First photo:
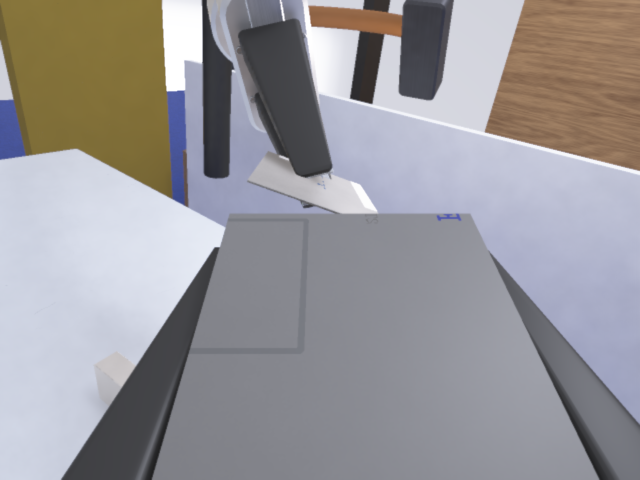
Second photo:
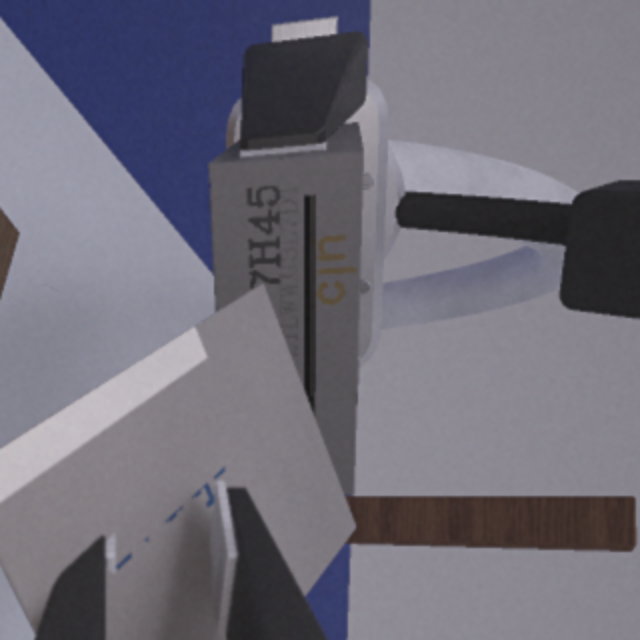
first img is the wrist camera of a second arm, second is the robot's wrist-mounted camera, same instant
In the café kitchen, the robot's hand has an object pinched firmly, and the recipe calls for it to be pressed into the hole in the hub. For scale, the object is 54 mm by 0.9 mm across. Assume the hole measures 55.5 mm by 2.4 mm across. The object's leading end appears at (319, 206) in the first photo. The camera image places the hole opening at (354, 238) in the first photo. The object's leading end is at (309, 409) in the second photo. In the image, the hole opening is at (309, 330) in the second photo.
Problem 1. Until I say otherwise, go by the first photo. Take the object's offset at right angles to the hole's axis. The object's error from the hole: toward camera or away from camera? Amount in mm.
Toward camera, 1.4 mm.
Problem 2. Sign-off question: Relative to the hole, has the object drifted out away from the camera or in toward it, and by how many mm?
In toward the camera, 1.4 mm
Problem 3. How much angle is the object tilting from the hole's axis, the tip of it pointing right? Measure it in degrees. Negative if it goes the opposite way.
3
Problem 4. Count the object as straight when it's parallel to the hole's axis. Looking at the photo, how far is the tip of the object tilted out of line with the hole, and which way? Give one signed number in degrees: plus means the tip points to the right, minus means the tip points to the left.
3°
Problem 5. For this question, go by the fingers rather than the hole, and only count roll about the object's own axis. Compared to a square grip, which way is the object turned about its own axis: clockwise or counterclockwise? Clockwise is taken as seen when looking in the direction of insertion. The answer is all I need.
counterclockwise
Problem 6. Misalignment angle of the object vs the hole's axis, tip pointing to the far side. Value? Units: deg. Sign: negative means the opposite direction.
-20
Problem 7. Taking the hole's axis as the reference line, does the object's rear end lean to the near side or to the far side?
far side
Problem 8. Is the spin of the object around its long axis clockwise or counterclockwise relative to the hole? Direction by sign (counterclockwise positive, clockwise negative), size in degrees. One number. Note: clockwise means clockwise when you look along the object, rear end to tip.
21
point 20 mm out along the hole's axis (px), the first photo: (351, 203)
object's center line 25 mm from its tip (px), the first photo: (317, 192)
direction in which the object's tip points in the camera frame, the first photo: [0.03, 0.32, -0.95]
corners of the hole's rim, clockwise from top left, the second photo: (303, 195), (316, 194), (315, 449), (304, 449)
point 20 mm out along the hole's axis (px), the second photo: (305, 360)
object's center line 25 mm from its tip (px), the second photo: (255, 462)
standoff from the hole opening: 17.1 mm
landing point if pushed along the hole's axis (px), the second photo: (312, 381)
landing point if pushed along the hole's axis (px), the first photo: (319, 236)
